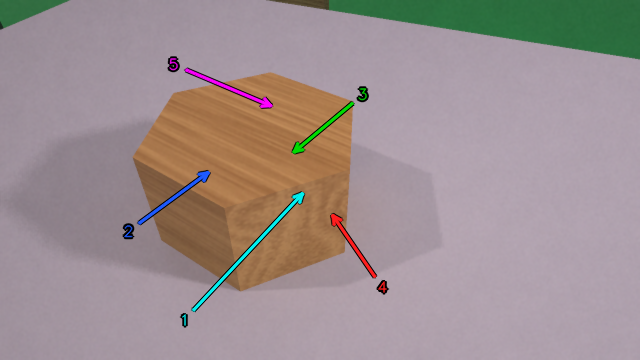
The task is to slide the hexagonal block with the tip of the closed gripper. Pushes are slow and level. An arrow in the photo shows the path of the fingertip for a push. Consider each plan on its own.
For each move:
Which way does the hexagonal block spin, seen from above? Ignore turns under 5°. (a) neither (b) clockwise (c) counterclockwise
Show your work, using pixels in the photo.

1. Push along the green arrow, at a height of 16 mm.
Center of mass: (257, 170)
Path: (352, 103) to (294, 151)
The line of the push goes through the center of mass.
That leaves almost no lever to turn it.
Answer: a

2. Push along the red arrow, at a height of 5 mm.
Center of mass: (257, 170)
Path: (374, 276) to (332, 215)
Looking along the push, its line passes 24 mm right of the center of mass.
Pushing on the right turns it counterclockwise.
Answer: c
